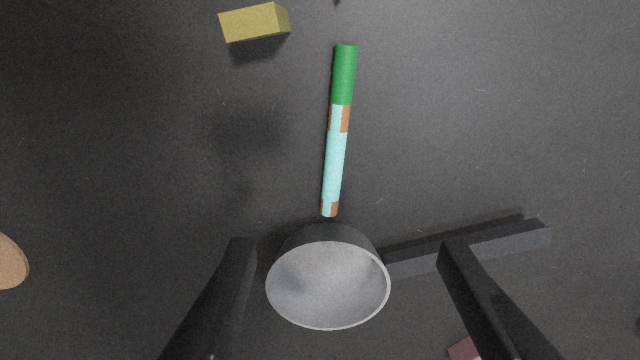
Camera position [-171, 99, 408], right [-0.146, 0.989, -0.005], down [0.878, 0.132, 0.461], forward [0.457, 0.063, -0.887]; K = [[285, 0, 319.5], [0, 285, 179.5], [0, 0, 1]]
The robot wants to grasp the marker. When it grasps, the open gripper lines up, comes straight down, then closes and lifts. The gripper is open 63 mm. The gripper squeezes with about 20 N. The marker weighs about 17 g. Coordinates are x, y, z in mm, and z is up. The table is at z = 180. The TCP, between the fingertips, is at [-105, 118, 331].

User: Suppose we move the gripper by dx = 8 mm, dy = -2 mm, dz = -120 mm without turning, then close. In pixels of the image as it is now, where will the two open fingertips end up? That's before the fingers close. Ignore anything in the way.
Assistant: [286, 146] and [372, 148]

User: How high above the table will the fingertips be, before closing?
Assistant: 32 mm

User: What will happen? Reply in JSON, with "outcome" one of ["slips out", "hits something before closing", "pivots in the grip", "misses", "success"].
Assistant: {"outcome": "misses"}
